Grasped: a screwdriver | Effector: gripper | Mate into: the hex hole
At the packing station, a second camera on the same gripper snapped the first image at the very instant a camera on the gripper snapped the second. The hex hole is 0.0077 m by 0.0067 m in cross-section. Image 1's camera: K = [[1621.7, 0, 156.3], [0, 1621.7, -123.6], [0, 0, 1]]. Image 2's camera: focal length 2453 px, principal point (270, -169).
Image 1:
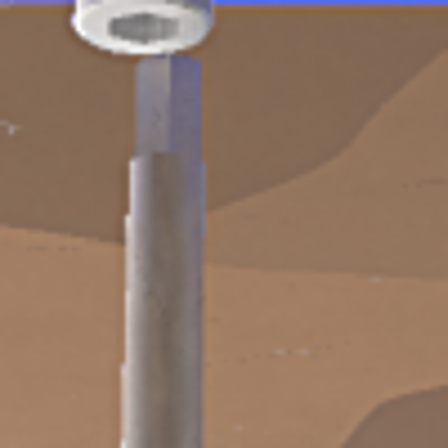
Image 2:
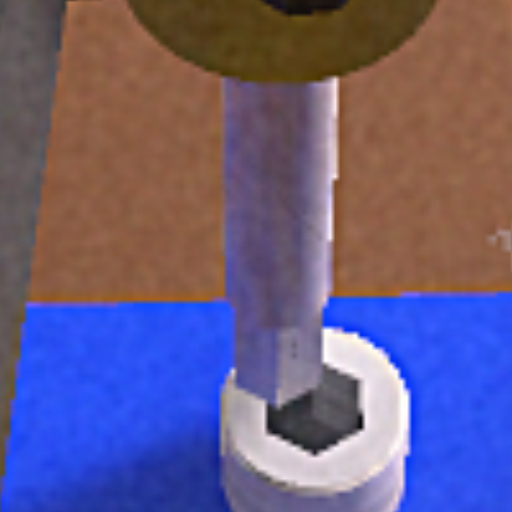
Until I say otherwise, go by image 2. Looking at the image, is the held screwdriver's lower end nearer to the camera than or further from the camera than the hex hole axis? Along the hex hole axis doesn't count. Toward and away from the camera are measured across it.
Further
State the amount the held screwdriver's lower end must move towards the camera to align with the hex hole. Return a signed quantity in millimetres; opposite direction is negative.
1.3
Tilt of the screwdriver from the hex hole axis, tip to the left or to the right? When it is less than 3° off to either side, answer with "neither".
neither
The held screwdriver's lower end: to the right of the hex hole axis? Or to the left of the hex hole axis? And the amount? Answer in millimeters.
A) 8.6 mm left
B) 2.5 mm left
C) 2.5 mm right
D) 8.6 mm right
B
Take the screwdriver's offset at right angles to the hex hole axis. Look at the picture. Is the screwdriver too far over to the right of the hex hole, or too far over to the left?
left
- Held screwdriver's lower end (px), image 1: (169, 64)
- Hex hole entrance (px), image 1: (143, 28)
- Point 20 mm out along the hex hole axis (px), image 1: (141, 234)
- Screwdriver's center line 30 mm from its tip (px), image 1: (163, 388)
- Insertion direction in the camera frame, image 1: [0.00, -0.87, 0.49]
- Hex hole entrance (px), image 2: (313, 405)
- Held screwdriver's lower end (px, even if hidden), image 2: (276, 365)
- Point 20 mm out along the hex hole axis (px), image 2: (313, 242)
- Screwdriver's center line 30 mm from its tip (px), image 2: (279, 100)
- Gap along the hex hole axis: 3.1 mm
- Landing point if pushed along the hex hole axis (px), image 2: (276, 389)
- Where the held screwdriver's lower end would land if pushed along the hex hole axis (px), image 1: (169, 34)
